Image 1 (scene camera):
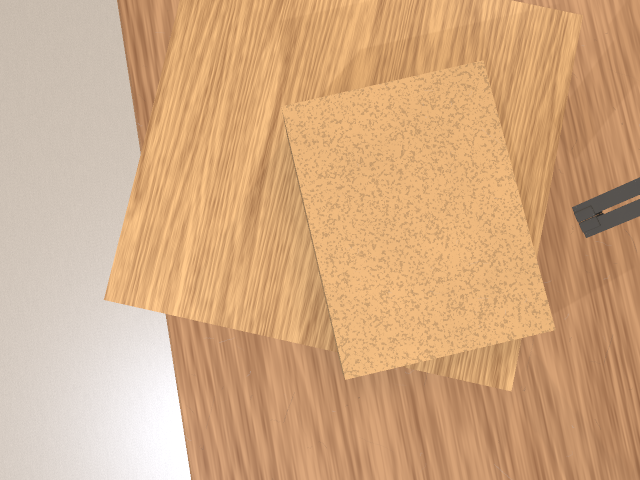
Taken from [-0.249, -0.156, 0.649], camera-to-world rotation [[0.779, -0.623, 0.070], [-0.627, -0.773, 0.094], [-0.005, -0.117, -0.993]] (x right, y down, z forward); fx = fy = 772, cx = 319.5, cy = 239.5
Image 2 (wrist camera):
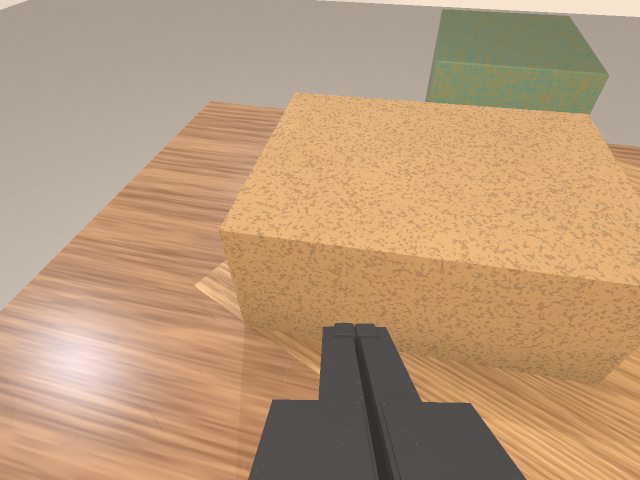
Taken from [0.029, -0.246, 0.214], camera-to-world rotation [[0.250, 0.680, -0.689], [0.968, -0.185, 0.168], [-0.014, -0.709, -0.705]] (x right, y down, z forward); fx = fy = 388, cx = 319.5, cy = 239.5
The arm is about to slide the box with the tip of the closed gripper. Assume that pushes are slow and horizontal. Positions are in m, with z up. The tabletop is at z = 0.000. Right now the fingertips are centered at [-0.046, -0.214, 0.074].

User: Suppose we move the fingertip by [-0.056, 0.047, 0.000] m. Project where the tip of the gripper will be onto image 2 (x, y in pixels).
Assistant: [406, 230]

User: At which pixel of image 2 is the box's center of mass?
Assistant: [422, 216]

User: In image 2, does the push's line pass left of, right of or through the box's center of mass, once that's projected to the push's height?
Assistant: Through it

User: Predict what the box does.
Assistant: It slides along with almost no turn.

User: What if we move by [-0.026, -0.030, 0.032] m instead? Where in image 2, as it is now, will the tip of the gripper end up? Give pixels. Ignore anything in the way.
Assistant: [260, 259]

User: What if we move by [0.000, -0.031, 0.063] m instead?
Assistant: [259, 252]

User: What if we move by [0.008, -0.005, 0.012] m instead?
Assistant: [348, 351]

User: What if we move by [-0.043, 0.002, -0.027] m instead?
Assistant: [329, 301]
